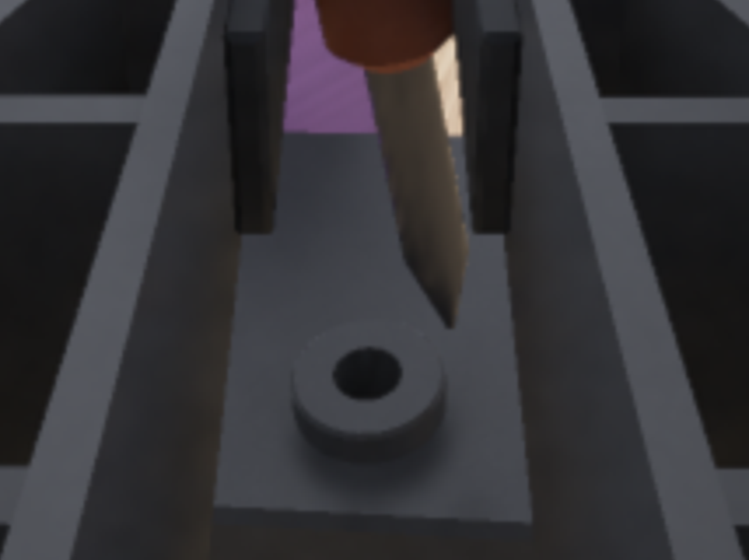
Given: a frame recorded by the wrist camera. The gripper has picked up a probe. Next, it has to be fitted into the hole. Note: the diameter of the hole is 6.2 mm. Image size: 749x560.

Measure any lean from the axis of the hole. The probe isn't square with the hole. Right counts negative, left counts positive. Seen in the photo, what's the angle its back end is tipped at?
6.5°

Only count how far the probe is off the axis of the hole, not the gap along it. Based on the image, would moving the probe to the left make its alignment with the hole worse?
No

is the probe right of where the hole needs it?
yes
